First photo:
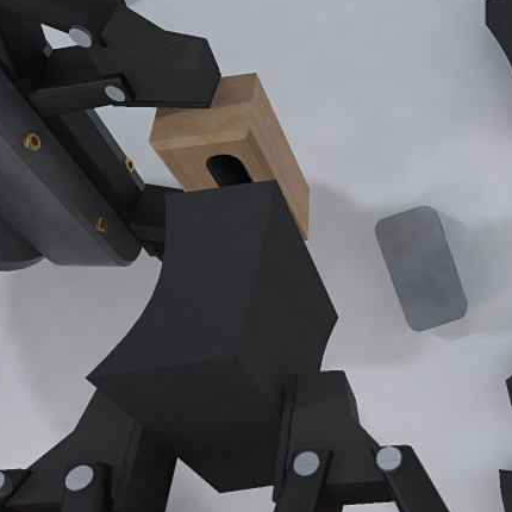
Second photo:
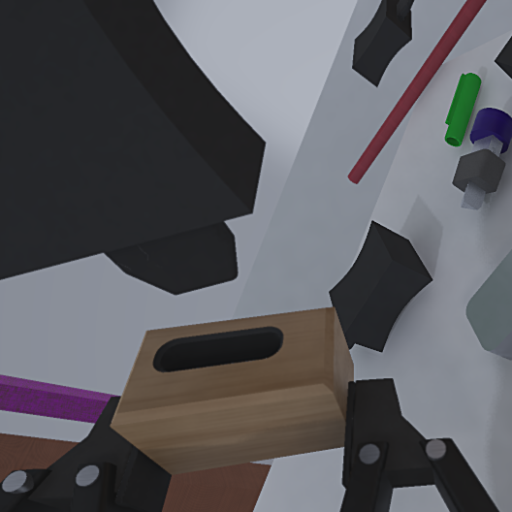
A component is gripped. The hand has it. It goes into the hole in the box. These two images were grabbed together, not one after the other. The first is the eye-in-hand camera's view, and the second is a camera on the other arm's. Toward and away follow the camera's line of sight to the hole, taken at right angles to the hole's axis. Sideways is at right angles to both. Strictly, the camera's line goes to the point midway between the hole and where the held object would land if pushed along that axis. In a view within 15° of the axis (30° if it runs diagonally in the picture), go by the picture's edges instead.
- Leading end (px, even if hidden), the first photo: [273, 216]
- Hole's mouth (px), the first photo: [241, 193]
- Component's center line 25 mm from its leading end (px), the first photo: [260, 275]
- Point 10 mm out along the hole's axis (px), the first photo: [238, 217]
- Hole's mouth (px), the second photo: [219, 348]
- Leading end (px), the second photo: [205, 282]
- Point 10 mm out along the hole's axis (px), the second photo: [199, 319]
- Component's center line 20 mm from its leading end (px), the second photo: [140, 209]
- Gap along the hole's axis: 11.5 mm
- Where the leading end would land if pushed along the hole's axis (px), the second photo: [227, 317]
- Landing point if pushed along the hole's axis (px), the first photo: [275, 188]

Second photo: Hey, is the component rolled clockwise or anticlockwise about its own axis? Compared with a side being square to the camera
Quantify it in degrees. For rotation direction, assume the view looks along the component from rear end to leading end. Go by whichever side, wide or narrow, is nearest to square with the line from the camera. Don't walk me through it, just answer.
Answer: 33 degrees clockwise

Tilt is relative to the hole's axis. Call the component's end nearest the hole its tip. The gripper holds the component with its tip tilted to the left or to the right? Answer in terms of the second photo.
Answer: The tip is tilted to the right.

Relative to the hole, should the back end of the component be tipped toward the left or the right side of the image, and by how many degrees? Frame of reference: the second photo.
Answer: Toward the right side, 9 degrees

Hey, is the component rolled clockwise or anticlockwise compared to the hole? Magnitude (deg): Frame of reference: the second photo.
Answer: 1 degree anticlockwise

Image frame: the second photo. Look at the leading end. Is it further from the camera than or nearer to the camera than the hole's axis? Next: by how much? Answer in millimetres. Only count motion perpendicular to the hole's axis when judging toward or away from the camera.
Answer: 8.9 mm further

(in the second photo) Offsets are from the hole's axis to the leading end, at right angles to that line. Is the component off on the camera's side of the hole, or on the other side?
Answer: the other side

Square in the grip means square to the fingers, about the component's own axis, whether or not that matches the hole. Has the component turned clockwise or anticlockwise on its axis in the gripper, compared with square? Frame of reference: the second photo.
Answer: Anticlockwise
